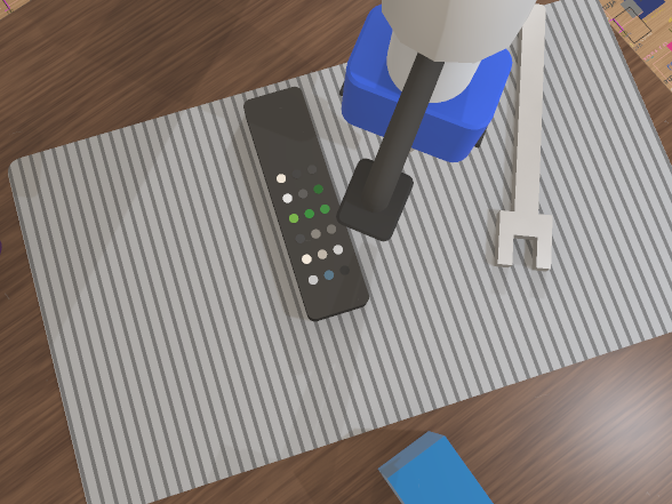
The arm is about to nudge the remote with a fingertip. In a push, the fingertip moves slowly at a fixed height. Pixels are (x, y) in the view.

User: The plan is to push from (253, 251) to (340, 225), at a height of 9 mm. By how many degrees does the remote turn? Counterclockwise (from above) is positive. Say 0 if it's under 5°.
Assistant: 31
